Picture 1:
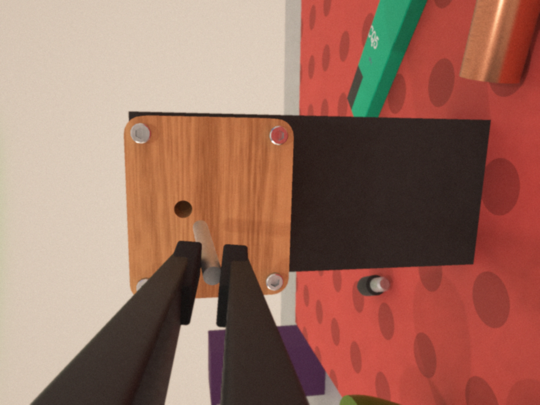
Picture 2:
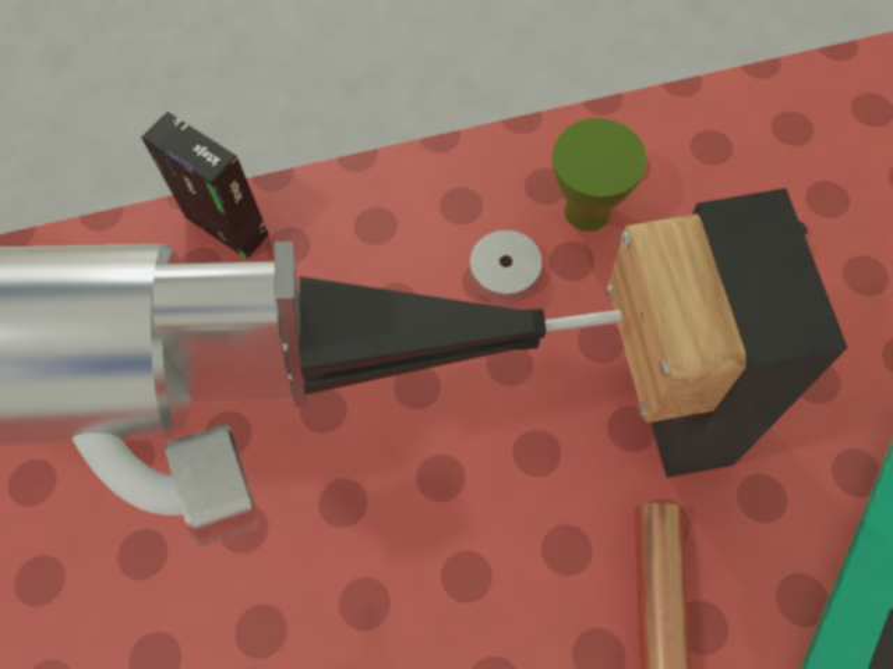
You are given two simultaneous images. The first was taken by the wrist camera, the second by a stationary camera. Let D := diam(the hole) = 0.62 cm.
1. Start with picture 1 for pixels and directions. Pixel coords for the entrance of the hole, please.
x=183, y=209
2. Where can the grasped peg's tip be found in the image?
x=200, y=227
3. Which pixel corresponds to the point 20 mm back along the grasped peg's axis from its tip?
x=205, y=248
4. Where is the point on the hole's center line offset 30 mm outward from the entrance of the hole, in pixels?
x=182, y=231
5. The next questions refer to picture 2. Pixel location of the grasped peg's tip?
x=620, y=316
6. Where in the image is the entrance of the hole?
x=642, y=318
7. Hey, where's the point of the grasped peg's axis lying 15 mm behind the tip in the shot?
x=581, y=321
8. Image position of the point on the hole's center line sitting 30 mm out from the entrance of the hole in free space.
x=564, y=332
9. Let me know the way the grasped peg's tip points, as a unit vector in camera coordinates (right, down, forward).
[0.99, -0.14, -0.02]
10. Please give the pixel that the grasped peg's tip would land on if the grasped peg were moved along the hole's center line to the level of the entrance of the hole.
x=636, y=313
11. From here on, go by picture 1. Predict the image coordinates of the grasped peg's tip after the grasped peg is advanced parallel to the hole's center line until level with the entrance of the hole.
x=199, y=222
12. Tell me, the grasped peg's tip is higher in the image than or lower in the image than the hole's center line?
Lower
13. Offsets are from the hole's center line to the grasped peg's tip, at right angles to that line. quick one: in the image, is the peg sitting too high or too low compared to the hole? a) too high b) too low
b
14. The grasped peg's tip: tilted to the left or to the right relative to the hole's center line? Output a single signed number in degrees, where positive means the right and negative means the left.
-3
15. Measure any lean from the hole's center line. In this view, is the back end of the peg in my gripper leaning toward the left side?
No
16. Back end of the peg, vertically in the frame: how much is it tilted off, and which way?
3°, down
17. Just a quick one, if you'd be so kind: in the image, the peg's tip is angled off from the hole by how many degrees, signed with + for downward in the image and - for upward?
-3°
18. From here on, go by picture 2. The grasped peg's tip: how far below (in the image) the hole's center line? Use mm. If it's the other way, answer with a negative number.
-2.4
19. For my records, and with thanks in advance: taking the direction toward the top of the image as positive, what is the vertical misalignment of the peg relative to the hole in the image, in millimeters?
+2.4 mm
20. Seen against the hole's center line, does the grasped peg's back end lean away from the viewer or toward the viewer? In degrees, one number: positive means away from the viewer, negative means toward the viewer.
4
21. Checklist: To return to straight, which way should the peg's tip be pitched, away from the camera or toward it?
The tip should be pitched 4° away from the camera.
